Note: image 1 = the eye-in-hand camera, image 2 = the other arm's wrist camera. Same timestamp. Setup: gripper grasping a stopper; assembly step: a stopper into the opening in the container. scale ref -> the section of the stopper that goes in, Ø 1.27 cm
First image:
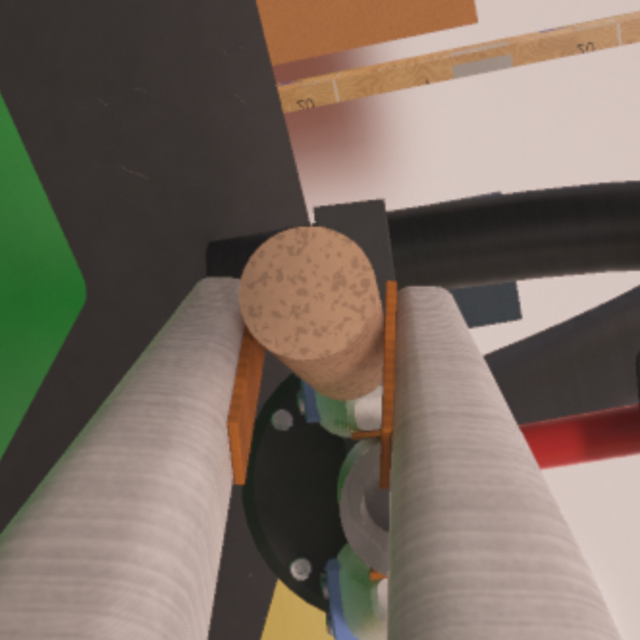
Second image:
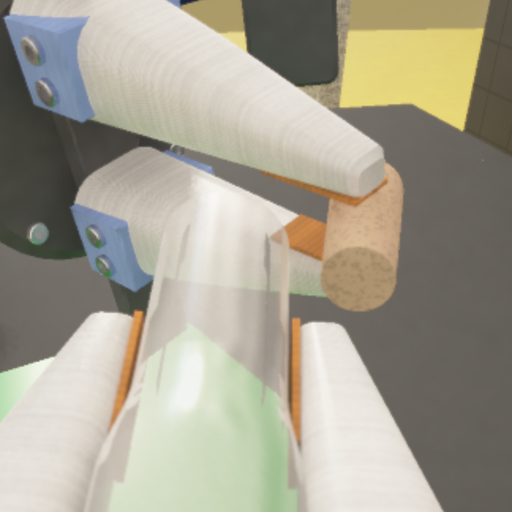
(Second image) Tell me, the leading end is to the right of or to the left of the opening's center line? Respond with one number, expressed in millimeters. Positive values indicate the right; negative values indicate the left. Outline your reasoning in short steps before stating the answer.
Leading end at (357, 280), opening at (226, 248)
Gap along the axis ≈ 1.9 mm
Pushed straight in, it lands at (358, 287)
Its miss has a component of 132.6 px to the right
Scale that way ≈ 6.54 px/mm
Offset = 132.6 / 6.54 = 20.3 mm
Final answer: 20.3

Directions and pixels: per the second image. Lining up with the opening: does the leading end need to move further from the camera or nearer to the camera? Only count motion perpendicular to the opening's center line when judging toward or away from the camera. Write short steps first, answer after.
Leading end at (357, 280), opening at (226, 248)
Gap along the axis ≈ 1.9 mm
Pushed straight in, it lands at (358, 287)
Its miss has a component of 39.0 px further from the camera
Scale that way ≈ 5.37 px/mm
Offset = 39.0 / 5.37 = 7.3 mm
Final answer: Nearer

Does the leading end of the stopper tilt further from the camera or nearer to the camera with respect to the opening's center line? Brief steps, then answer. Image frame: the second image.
Leading end at (357, 280)
20 mm back along its center line: (364, 219)
If it were straight, that would be at (351, 211)
The difference has a component of 8.0 px further from the camera
At about 4.93 px/mm, that's 8.0 / 4.93 = 1.6 mm
Its rear end leans asin(1.6 / 20) = 5° that way, so its leading end points nearer to the camera
Final answer: Nearer

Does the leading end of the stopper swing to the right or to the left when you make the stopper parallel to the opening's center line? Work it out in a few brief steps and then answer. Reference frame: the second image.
Leading end at (357, 280)
20 mm back along its center line: (364, 219)
If it were straight, that would be at (351, 211)
The difference has a component of 13.2 px to the right
At about 5.68 px/mm, that's 13.2 / 5.68 = 2.3 mm
Its rear end leans asin(2.3 / 20) = 7° that way, so its leading end points to the left
Final answer: Right
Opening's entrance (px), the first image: (413, 507)
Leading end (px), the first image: (345, 354)
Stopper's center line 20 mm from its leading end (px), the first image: (323, 318)
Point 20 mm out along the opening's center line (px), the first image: (420, 519)
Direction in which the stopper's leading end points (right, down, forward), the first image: [0.05, 0.18, 0.98]
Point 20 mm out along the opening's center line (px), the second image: (233, 179)
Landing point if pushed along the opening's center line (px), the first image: (345, 356)

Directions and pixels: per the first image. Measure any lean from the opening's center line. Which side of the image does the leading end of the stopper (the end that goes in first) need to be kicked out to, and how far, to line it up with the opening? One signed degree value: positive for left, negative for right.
5°
